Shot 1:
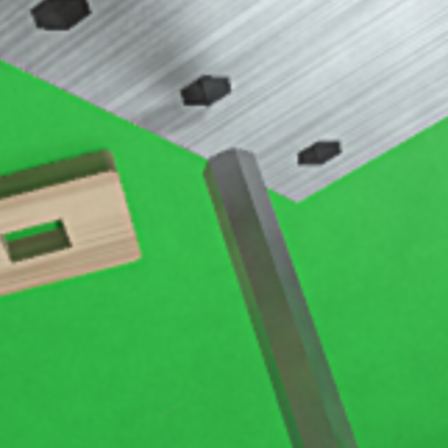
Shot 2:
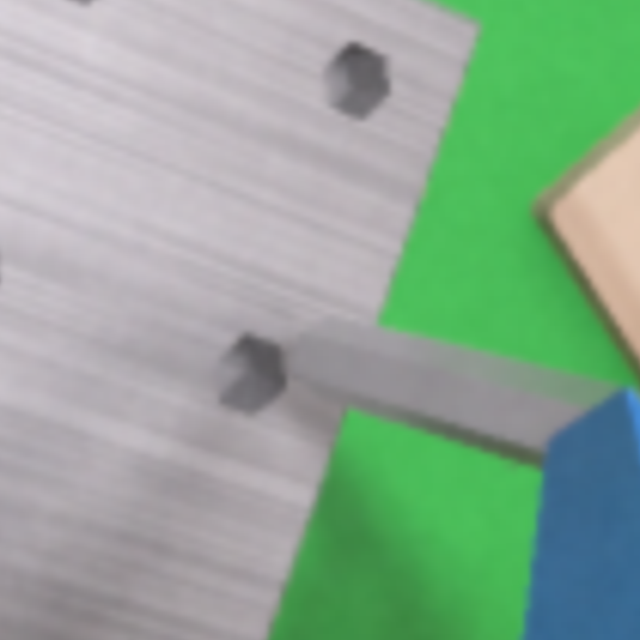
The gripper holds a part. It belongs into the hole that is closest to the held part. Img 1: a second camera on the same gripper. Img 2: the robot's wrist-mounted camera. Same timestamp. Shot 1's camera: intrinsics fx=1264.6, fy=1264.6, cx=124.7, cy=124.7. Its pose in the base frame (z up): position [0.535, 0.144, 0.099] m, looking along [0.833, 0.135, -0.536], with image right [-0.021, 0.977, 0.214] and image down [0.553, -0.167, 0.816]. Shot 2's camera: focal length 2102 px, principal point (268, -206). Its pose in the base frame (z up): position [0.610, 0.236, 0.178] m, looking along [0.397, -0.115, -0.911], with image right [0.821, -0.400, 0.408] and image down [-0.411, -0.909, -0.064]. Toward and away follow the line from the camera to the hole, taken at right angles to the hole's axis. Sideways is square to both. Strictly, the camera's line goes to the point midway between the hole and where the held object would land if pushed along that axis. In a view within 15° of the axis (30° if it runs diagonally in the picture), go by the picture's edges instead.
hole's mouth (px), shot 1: (206, 91)
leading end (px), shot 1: (226, 160)
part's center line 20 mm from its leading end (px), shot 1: (279, 313)
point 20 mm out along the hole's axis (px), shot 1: (251, 237)
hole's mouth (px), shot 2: (250, 374)
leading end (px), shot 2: (325, 356)
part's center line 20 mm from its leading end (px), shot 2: (452, 392)
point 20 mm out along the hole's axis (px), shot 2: (360, 425)
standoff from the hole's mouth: 7.5 mm
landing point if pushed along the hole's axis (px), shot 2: (285, 339)
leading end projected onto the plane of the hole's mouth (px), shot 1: (211, 108)

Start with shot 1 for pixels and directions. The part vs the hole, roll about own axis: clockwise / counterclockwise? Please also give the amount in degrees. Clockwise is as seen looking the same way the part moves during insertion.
clockwise, 20°

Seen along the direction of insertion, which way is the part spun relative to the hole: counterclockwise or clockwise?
It's spun clockwise.

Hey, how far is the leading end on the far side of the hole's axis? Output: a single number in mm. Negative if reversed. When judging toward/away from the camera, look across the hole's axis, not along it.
4.0

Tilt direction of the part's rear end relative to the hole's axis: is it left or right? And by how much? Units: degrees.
right, 1°

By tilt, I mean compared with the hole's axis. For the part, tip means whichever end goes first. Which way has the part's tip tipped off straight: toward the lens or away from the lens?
Toward the lens, by 3°.

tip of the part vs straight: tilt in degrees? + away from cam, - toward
-3°

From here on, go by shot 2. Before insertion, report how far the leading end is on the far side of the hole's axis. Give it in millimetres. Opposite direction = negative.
1.7

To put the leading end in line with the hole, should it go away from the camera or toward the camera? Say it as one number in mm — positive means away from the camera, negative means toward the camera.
-1.7
